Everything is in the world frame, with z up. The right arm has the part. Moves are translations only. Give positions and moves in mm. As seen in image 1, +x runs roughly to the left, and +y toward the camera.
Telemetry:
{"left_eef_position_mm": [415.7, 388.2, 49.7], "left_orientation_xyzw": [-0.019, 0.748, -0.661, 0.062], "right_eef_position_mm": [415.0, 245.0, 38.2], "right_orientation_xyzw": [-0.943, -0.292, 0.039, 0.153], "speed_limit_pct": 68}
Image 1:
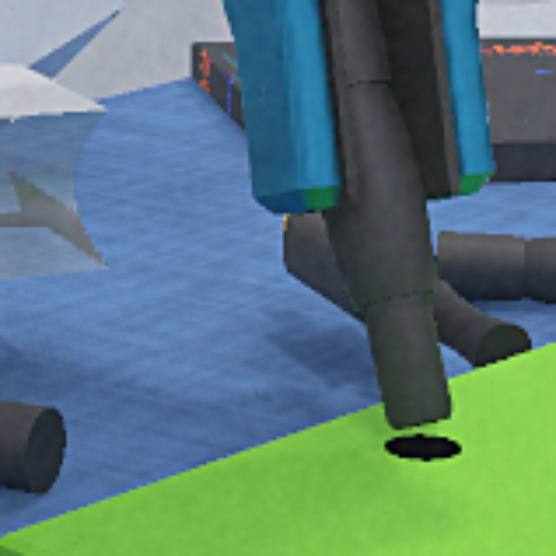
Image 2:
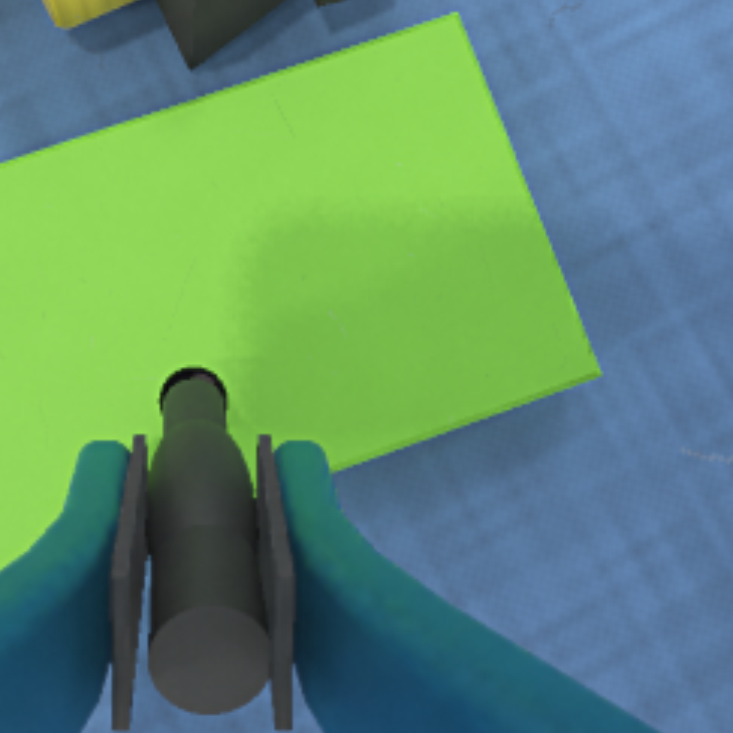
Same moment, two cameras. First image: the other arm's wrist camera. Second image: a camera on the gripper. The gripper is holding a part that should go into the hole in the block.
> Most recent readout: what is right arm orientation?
[-0.943, -0.292, 0.039, 0.153]
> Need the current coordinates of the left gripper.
[415.7, 388.2, 49.7]
